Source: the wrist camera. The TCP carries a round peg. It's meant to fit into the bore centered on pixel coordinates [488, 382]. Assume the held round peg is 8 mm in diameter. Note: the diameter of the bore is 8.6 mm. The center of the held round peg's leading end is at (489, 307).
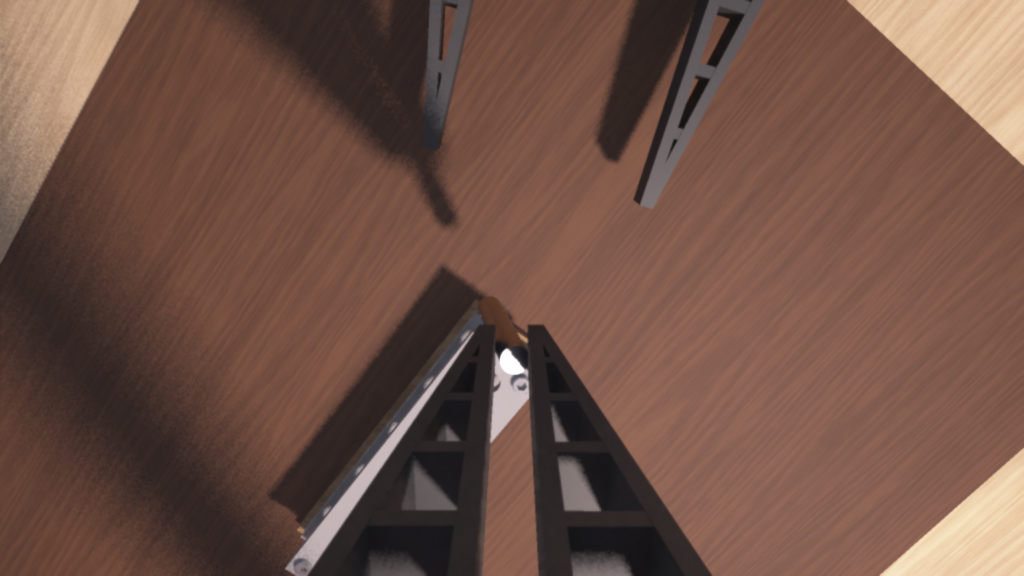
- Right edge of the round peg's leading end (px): (501, 308)
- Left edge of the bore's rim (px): (476, 381)
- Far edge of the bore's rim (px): (487, 393)
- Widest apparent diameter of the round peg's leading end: 24 px
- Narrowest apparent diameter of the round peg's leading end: 22 px
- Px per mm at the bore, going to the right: 2.8
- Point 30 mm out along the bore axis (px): (485, 424)
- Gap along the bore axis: 9 mm
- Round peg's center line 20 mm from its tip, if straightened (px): (487, 329)

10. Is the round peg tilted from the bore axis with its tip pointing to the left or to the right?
Left

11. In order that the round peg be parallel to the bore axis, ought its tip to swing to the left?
No

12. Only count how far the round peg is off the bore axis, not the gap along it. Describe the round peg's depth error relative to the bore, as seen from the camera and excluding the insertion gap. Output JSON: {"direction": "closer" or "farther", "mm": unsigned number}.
{"direction": "closer", "mm": 31}

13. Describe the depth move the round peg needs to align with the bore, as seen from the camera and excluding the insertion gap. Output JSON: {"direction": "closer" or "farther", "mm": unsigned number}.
{"direction": "farther", "mm": 31}

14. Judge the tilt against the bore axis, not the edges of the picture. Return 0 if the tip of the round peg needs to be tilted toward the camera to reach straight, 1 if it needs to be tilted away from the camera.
0

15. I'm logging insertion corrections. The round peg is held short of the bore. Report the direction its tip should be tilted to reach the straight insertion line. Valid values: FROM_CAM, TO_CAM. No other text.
TO_CAM
